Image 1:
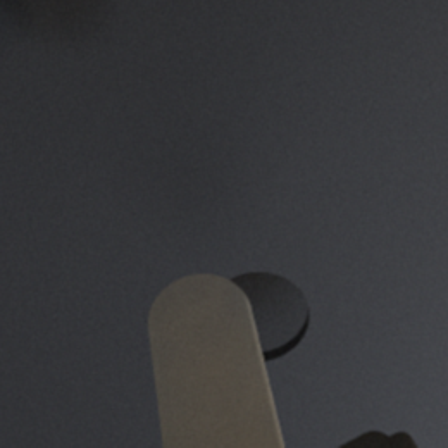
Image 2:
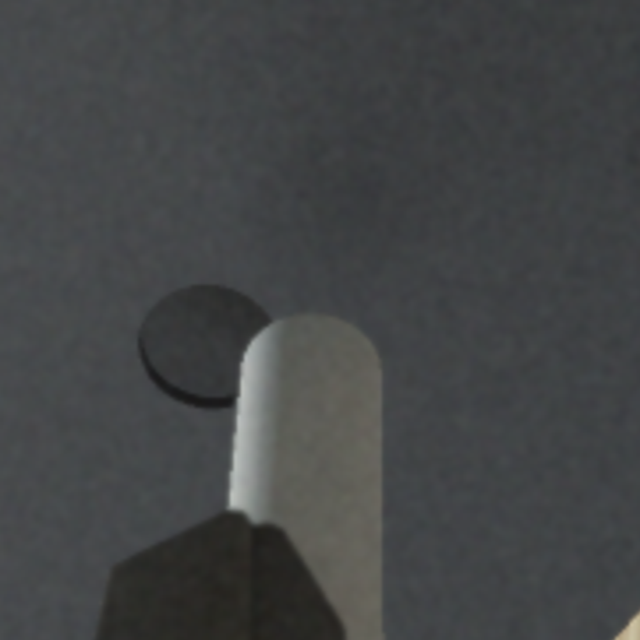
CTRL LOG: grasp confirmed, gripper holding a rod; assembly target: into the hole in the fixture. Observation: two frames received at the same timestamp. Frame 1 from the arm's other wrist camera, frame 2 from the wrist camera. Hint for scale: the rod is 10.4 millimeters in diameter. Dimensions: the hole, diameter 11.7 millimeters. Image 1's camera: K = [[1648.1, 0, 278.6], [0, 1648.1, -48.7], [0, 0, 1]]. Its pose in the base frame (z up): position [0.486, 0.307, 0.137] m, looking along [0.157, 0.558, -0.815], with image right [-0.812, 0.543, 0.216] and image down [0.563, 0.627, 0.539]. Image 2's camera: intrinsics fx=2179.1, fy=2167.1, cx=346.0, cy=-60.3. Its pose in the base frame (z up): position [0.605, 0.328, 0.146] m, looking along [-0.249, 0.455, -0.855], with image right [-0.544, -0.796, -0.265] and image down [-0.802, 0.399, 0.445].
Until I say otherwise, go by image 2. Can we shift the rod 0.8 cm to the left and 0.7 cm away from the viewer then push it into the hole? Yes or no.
No. Swing the rod's rear end 3.1 degrees to the left and 3.8 degrees toward the viewer, pivoting on its tip. Then make that move, and slide it straight in.
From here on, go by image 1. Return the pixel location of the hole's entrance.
(256, 317)
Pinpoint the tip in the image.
(200, 320)
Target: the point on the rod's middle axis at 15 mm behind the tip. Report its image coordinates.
(216, 406)
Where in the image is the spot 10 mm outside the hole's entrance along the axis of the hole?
(262, 372)
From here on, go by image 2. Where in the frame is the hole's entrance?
(209, 347)
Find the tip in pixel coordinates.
(311, 372)
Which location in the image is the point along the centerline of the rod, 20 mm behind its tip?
(304, 545)
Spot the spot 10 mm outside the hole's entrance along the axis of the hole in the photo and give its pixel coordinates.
(194, 412)
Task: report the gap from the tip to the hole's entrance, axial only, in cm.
1.4 cm
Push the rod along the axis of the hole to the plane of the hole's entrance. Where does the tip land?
(323, 285)
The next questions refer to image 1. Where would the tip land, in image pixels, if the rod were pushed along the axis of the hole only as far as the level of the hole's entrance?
(197, 247)
